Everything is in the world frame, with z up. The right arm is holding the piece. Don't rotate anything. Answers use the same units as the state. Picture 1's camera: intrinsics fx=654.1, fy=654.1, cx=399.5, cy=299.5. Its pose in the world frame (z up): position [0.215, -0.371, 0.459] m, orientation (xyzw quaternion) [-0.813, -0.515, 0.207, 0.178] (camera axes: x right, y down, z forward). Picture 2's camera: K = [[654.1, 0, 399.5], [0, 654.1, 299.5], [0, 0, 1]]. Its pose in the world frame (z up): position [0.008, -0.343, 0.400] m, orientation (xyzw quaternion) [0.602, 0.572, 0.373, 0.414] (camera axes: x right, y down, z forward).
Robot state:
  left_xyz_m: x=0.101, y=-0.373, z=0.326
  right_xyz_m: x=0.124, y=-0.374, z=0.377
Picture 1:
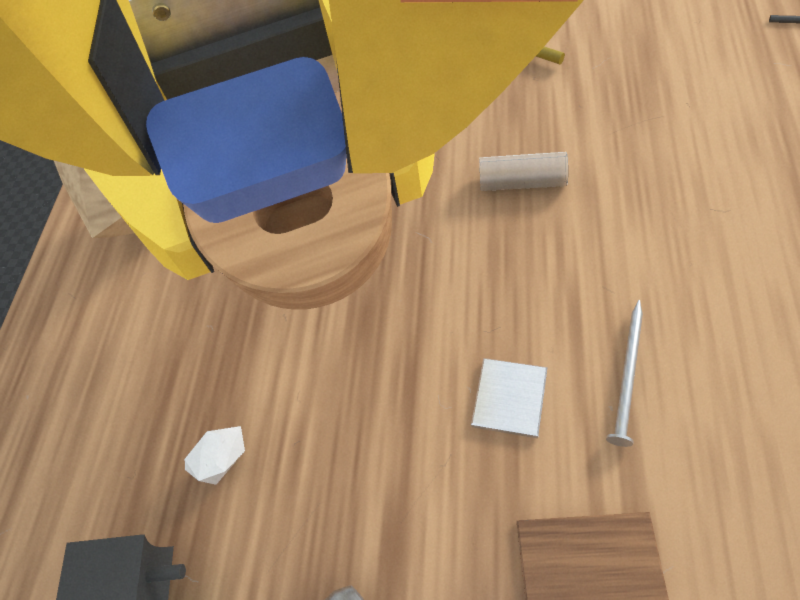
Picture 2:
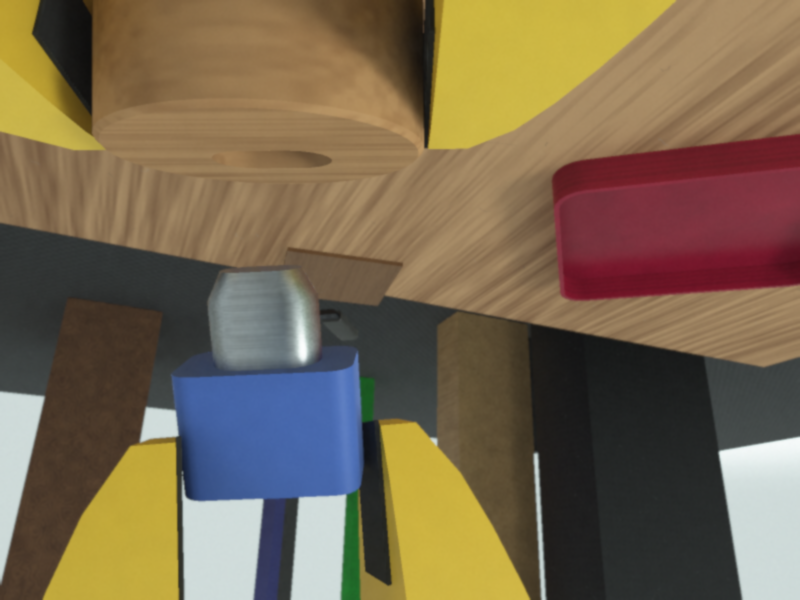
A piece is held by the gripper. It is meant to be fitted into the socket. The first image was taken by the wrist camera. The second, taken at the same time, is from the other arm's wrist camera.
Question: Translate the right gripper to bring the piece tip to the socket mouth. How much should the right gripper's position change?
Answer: x=-0.007, y=0.002, z=-0.018
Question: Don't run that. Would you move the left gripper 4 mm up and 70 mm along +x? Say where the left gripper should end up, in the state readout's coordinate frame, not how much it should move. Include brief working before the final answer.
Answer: Now at x=0.101, y=-0.373, z=0.326
Move by x=0.070, y=0.000, z=0.004
x: 0.101 + 0.070 = 0.171
y: -0.373 + 0.000 = -0.373
z: 0.326 + 0.004 = 0.330
Answer: x=0.171, y=-0.373, z=0.330
